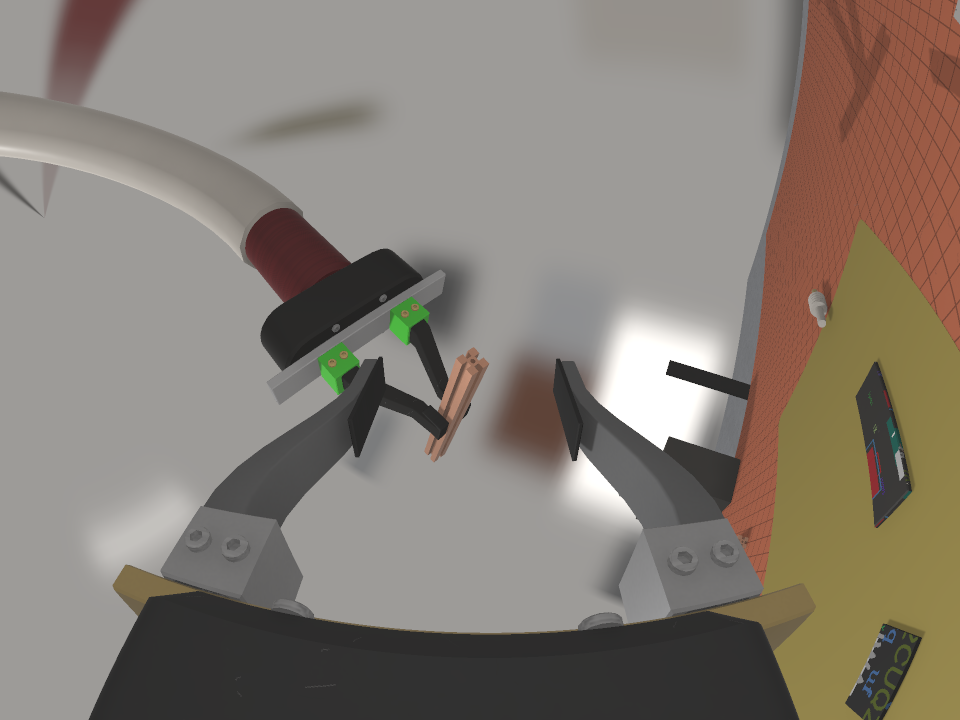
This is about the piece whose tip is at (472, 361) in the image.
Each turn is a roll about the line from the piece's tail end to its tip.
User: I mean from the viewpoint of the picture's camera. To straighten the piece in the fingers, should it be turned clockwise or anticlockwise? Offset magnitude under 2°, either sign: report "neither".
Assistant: Anticlockwise
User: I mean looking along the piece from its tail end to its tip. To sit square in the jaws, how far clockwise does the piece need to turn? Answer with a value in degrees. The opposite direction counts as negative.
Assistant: 4.5
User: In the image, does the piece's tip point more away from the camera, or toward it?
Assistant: Toward
